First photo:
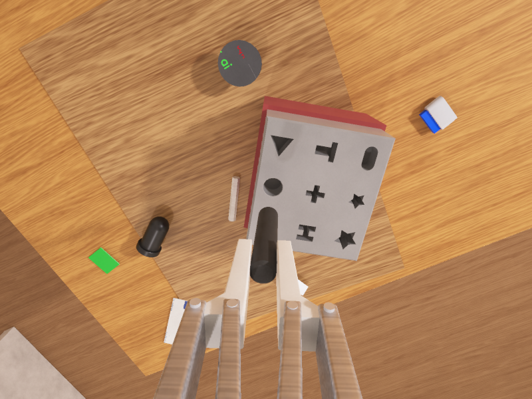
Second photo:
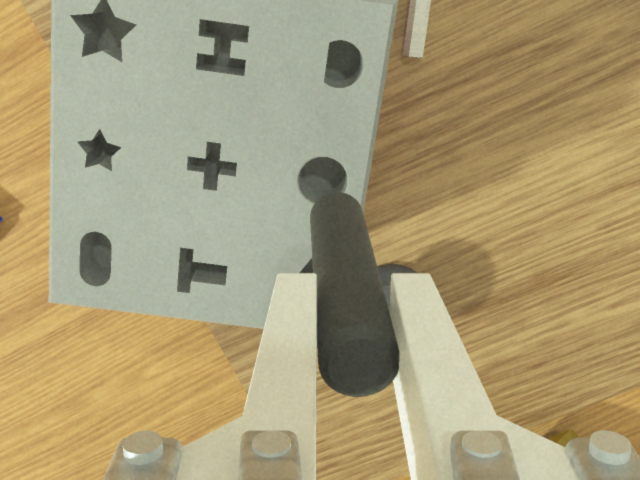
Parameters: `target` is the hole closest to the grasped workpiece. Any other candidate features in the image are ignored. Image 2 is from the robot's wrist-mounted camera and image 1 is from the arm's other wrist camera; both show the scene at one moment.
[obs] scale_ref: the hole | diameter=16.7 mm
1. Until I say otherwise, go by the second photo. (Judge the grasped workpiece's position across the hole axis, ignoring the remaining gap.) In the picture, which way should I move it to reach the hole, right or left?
left

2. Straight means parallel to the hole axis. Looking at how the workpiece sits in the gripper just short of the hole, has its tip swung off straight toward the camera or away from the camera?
Its tip has swung 2° toward the camera.

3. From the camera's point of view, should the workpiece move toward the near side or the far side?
Toward the far side.

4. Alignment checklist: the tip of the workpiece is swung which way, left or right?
left

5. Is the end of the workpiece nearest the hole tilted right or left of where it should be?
left

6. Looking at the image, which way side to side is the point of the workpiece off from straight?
Left
